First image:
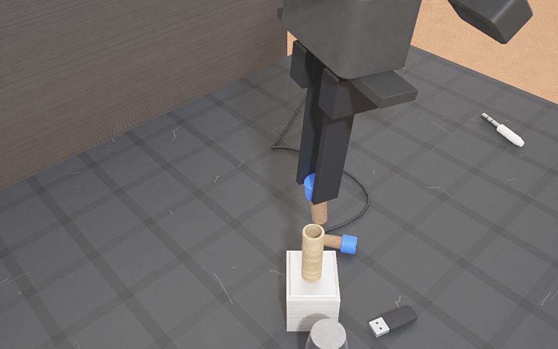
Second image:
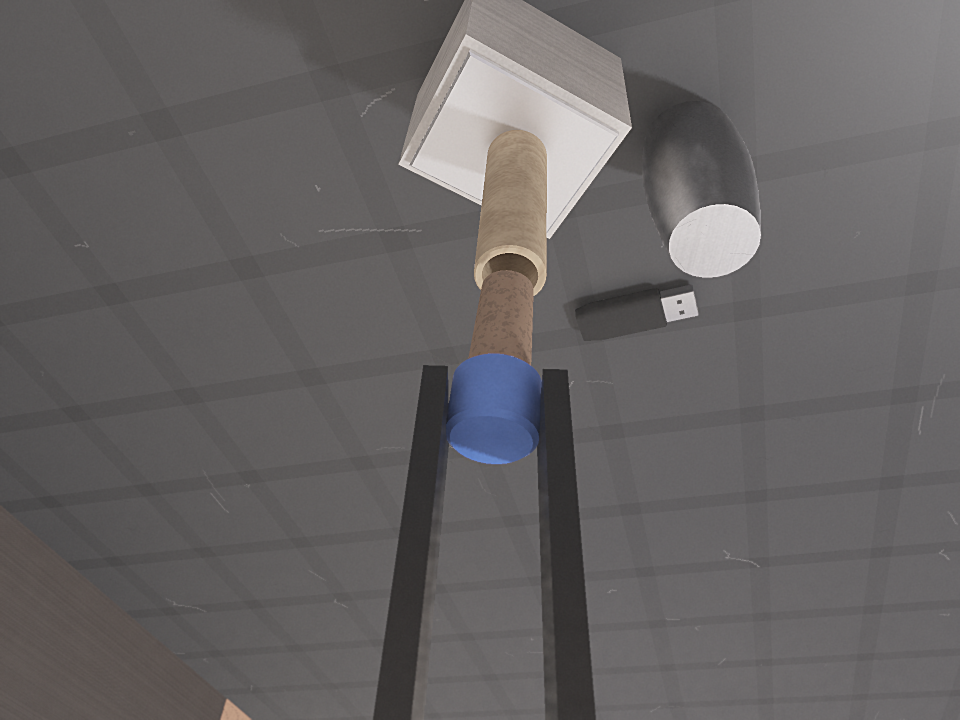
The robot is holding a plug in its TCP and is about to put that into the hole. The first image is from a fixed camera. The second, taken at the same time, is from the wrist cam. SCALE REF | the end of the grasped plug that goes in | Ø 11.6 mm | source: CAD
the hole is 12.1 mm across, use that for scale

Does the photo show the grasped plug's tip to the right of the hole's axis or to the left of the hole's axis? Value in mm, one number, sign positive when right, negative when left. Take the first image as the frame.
3.9
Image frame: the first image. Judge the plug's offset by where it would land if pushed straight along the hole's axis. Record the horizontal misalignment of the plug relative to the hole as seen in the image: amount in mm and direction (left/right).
3.9 mm right
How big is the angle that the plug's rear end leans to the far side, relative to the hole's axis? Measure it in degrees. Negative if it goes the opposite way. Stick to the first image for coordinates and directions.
-1
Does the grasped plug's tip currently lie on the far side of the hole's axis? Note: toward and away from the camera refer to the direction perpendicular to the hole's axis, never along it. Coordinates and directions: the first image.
Yes
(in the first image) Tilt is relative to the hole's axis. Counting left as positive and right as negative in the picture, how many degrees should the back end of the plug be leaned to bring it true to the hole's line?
-5°
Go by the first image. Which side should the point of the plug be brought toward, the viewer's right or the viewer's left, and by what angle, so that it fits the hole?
The viewer's left, 5°
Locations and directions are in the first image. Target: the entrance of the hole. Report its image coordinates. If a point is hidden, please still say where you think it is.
[313, 231]
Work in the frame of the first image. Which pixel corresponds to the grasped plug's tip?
[319, 218]
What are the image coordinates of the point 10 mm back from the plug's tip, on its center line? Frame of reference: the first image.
[318, 208]
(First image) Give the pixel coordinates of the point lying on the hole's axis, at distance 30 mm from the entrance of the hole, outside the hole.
[314, 201]
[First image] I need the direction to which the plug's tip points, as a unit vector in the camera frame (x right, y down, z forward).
[0.11, 0.73, 0.67]
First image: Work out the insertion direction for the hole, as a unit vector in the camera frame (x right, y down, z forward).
[0.01, 0.75, 0.67]
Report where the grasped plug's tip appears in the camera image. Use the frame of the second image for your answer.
[507, 289]
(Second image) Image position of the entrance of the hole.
[509, 275]
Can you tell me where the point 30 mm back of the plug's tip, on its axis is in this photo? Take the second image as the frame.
[494, 408]
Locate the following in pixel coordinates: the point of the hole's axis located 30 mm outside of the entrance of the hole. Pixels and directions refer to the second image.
[504, 375]
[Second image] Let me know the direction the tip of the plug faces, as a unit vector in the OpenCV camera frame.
[0.10, -0.76, 0.65]
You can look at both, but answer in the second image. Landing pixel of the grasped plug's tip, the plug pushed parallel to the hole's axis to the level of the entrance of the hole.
[509, 258]
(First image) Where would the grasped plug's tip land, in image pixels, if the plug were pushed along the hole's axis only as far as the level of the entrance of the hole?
[319, 228]
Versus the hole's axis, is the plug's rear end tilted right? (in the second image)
No
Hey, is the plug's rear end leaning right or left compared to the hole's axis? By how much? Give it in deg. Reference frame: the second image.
Left, 2°
